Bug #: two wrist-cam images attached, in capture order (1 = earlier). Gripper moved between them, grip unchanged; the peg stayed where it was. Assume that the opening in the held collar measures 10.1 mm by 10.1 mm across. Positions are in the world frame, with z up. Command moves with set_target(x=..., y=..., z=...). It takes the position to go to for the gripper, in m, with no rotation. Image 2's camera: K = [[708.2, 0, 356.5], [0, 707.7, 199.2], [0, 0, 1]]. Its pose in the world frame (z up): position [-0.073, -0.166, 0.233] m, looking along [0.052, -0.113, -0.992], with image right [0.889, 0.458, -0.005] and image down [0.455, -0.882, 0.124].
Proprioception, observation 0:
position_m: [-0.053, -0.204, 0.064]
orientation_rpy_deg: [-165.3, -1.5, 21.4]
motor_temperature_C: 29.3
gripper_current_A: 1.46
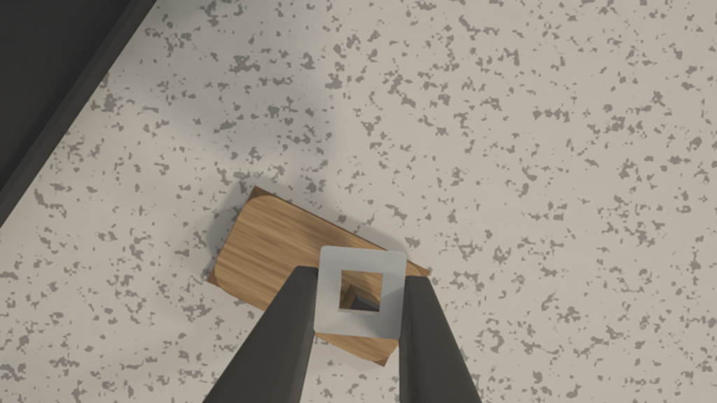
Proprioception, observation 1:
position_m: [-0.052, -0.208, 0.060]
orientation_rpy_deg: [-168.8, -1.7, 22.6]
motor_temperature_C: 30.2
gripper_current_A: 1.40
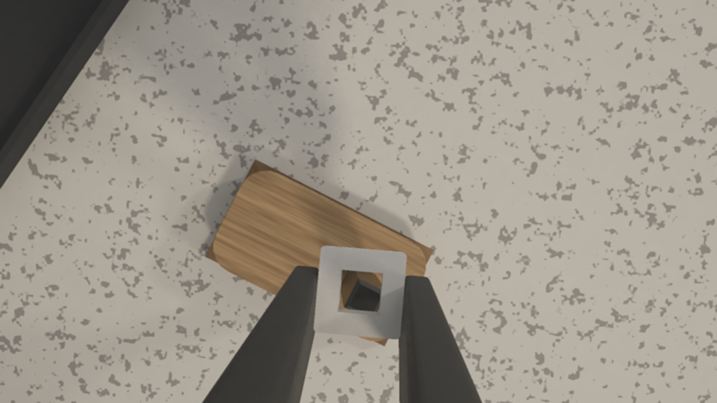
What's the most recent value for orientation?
[-168.8, -1.7, 22.6]

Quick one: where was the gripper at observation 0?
[-0.053, -0.204, 0.064]

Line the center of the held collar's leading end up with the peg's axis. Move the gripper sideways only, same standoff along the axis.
set_target(x=-0.049, y=-0.211, z=0.060)

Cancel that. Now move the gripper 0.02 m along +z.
set_target(x=-0.052, y=-0.208, z=0.080)
